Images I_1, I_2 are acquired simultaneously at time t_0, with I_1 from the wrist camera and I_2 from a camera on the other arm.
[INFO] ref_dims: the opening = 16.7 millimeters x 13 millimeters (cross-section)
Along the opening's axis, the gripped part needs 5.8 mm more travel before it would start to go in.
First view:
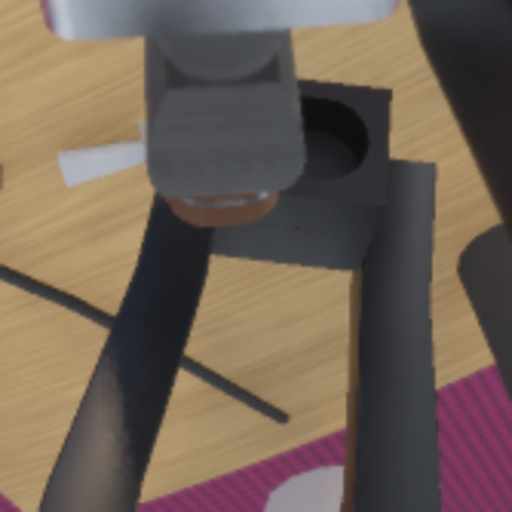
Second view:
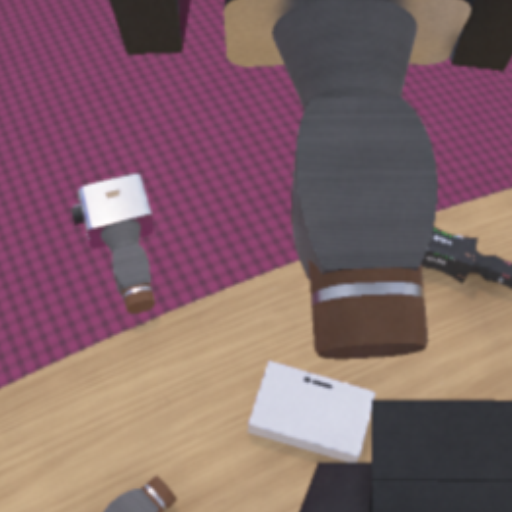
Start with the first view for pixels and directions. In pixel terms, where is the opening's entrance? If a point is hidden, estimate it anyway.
(309, 136)
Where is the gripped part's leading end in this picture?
(222, 190)
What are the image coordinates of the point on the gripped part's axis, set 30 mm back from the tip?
(220, 59)
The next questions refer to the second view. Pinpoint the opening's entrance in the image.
(452, 404)
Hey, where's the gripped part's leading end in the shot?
(372, 351)
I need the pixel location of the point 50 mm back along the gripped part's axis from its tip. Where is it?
(344, 19)
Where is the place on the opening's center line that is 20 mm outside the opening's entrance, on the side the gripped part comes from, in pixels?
(450, 268)
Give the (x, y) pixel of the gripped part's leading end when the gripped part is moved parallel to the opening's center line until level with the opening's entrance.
(372, 397)
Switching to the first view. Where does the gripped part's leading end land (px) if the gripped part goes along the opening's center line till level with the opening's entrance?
(219, 209)
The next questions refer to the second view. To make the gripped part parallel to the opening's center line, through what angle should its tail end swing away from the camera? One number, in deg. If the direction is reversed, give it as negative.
-2
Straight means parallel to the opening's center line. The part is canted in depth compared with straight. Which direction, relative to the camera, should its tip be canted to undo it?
Away from the camera
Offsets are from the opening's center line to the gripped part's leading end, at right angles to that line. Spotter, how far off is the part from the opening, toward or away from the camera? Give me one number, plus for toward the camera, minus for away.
+13.0 mm
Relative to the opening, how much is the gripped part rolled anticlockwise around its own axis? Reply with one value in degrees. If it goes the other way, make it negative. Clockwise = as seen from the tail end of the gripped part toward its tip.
10
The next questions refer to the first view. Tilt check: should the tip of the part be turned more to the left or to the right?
left
